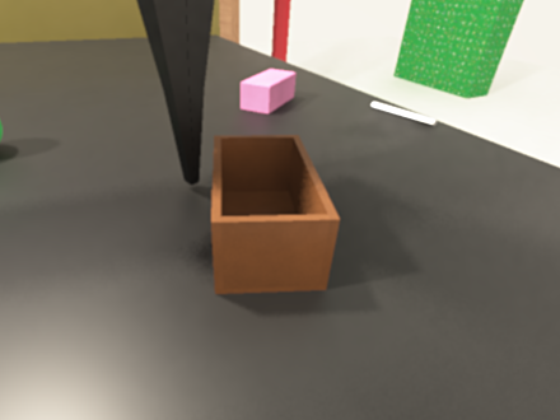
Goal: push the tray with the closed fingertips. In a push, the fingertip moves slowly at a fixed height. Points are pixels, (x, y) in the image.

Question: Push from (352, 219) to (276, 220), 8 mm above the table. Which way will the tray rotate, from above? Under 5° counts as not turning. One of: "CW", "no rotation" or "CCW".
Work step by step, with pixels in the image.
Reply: In the image, it goes mostly left.
The center of mass is at (262, 208). Projected to the push's height, it's at (262, 220).
The push's line passes through the center of mass.
Pushing left, through the center of mass, slides it with almost no turn.
Answer: no rotation
